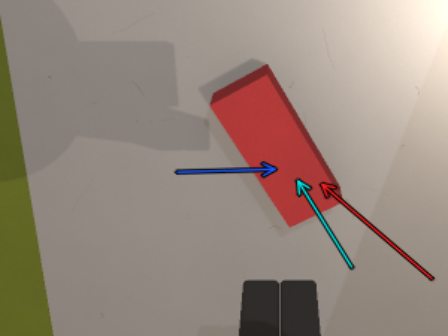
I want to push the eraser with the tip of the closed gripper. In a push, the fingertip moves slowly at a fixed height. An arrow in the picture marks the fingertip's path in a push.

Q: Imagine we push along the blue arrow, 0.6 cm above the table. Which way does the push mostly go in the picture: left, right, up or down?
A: right

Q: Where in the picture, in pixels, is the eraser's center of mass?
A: [278, 148]

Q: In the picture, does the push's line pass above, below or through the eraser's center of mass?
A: Below it

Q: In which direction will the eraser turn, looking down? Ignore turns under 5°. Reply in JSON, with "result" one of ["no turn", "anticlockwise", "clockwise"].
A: {"result": "anticlockwise"}
